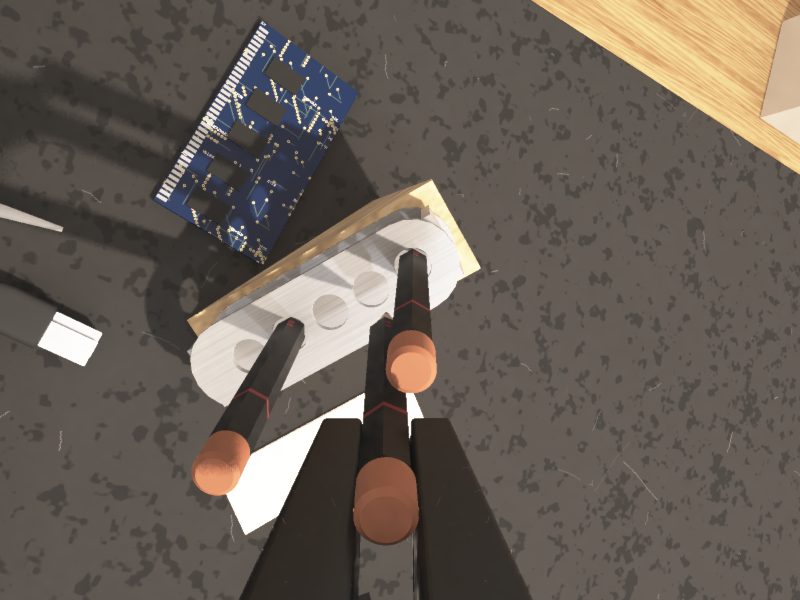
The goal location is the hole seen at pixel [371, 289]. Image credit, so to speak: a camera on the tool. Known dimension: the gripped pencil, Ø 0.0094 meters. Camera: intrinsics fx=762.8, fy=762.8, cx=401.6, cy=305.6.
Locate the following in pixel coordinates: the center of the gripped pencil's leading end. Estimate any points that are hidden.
(386, 313)

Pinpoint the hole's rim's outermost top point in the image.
(370, 271)

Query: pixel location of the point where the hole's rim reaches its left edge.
(352, 289)

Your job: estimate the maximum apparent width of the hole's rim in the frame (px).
37 px

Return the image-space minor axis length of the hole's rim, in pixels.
36 px

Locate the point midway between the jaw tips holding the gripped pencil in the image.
(386, 438)

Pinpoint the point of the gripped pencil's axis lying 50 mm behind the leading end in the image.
(386, 370)

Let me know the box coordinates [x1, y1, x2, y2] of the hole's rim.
[352, 271, 389, 307]

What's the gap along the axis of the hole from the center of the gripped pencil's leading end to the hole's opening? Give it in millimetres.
Unclear from nearly end-on: roughly 0 to 24 mm. A side view would settle it.

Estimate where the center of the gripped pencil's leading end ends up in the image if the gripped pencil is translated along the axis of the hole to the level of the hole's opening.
(387, 303)

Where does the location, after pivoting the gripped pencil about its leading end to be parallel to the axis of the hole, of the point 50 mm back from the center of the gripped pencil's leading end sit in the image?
(378, 374)

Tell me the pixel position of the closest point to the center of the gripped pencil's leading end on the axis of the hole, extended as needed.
(368, 298)

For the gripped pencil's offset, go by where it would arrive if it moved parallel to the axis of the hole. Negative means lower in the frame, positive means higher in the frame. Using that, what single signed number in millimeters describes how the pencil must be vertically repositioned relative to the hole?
+4.4 mm

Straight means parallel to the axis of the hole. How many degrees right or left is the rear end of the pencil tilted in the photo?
2° right.

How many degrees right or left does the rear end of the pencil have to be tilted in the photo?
2° left.

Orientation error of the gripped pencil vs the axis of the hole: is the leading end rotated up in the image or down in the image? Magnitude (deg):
Down, 1°

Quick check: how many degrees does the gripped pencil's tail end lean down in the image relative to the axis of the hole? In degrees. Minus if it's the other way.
-1
